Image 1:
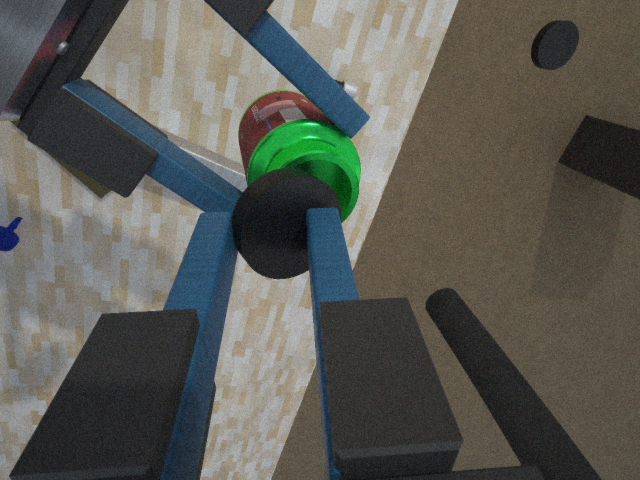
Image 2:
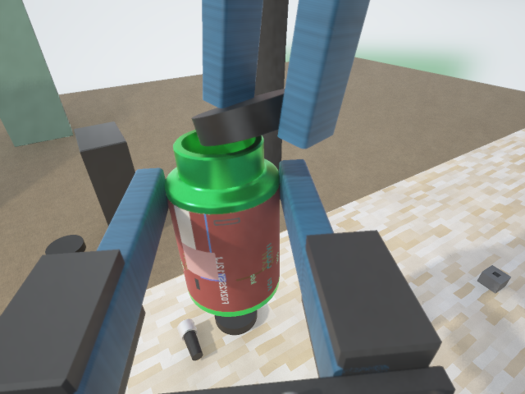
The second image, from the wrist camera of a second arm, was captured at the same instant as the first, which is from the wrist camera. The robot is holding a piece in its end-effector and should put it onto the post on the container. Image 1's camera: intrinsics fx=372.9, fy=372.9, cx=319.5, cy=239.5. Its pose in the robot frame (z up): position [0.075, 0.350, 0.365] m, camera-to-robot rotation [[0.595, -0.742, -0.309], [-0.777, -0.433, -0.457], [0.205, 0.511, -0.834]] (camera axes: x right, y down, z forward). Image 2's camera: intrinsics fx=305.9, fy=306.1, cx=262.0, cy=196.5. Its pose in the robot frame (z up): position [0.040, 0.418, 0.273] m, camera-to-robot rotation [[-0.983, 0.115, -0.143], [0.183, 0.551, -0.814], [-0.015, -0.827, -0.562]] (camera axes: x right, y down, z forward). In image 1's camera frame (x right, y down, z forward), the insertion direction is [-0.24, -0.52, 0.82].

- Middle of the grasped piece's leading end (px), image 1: (282, 219)
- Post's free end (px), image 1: (315, 196)
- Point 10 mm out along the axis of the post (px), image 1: (320, 206)
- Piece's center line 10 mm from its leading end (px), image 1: (292, 229)
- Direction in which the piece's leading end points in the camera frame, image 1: [-0.52, -0.44, 0.74]
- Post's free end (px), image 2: (218, 139)
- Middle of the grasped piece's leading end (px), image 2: (252, 128)
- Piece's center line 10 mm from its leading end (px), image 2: (245, 105)
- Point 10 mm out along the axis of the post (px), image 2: (216, 118)
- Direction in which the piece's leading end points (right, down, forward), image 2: [0.27, 0.90, 0.35]
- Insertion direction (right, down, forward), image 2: [0.03, 0.85, 0.53]
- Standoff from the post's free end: 7.2 mm
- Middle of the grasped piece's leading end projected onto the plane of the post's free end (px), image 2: (252, 144)
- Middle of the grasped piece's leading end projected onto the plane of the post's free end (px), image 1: (279, 211)
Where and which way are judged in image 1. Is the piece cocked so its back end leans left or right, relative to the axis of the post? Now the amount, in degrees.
Right, 16.6°
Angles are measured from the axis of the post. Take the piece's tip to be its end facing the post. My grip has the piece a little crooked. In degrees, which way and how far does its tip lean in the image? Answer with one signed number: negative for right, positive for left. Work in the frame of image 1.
16.6°
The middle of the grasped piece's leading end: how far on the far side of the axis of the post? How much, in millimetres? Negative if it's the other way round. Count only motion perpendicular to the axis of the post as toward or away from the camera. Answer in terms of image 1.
0.0
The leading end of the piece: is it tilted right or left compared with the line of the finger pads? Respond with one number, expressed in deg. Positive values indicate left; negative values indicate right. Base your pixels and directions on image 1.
26.8
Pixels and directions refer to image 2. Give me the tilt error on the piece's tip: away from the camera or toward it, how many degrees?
Toward the camera, 11.6°
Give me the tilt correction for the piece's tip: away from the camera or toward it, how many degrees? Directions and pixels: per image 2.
Away from the camera, 11.6°
